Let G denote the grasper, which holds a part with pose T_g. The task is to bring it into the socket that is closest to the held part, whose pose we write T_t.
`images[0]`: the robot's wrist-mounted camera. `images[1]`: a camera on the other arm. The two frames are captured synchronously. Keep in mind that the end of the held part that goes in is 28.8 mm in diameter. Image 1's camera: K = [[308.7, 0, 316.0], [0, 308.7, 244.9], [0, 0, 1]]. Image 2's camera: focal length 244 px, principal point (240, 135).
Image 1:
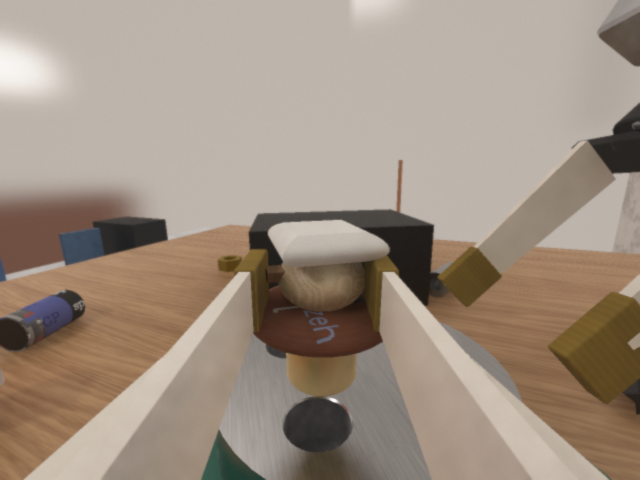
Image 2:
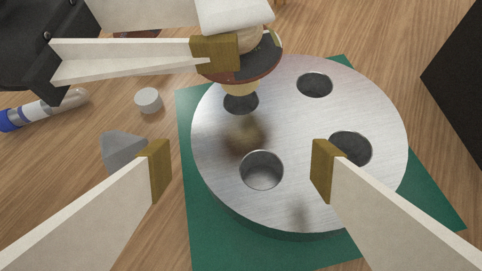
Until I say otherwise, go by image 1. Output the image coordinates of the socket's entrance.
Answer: (317, 421)
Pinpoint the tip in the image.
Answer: (321, 373)
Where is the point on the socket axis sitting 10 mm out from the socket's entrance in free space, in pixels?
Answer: (317, 401)
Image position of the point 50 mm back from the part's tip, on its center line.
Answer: (321, 258)
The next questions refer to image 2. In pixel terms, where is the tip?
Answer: (240, 81)
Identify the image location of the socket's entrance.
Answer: (240, 100)
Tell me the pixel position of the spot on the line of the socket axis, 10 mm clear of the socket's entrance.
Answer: (239, 92)
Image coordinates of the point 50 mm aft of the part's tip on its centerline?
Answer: (233, 18)
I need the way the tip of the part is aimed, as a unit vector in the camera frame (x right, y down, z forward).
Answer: [0.08, 0.52, 0.85]
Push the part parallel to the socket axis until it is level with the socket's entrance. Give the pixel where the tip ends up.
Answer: (242, 102)
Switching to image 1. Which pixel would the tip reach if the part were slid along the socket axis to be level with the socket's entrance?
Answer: (322, 418)
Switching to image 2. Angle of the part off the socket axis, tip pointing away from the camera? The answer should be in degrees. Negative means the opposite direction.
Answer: 1
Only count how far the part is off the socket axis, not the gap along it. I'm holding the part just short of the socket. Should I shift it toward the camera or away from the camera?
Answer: I should shift it away from the camera.
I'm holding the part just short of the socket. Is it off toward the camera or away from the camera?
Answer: It's off toward the camera.
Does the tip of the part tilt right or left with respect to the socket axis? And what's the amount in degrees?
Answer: 0 degrees
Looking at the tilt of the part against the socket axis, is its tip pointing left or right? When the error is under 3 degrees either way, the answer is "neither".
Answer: neither
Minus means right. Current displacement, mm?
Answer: -1.1 mm
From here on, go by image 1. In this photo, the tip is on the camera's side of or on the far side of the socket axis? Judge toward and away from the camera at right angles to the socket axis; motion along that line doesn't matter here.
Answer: far side
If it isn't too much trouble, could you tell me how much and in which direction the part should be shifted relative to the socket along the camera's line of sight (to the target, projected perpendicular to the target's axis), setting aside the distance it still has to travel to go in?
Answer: 1.4 mm toward the camera
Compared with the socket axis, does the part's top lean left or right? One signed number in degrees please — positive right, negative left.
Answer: 1
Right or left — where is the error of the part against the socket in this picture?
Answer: Right
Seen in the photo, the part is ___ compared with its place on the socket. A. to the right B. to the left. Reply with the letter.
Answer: A
